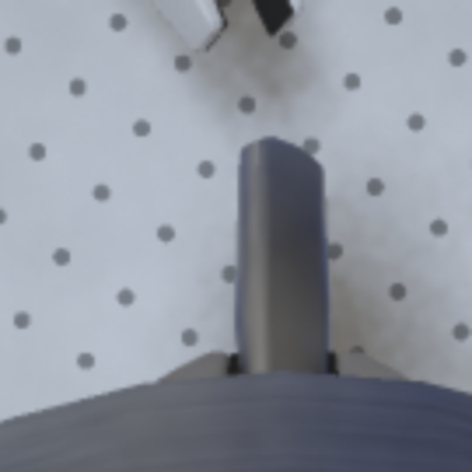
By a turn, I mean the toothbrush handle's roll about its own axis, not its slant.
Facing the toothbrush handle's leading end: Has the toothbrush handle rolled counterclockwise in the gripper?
yes
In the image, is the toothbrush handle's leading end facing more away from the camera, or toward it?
away
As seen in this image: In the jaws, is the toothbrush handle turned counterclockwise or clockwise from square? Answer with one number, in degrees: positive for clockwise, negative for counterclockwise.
+29
